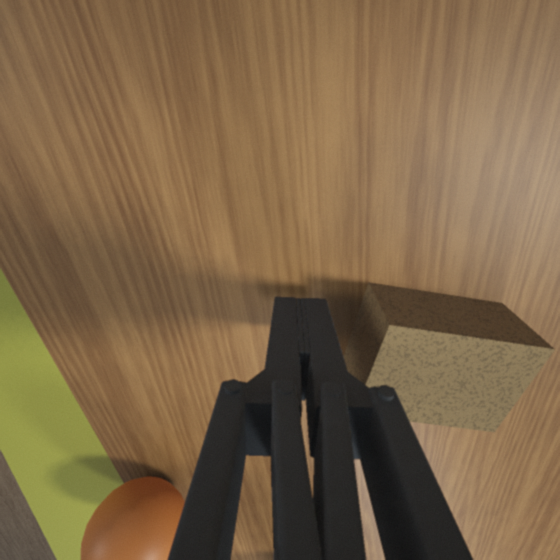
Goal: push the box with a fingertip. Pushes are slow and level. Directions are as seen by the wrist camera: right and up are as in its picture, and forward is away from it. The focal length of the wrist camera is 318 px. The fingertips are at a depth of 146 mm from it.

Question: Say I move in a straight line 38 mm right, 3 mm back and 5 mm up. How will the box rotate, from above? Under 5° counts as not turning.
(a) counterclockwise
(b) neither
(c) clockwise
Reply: c

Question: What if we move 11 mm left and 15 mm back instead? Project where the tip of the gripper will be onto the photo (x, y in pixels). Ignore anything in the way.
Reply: (275, 324)

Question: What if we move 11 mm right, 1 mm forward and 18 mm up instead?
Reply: (322, 281)
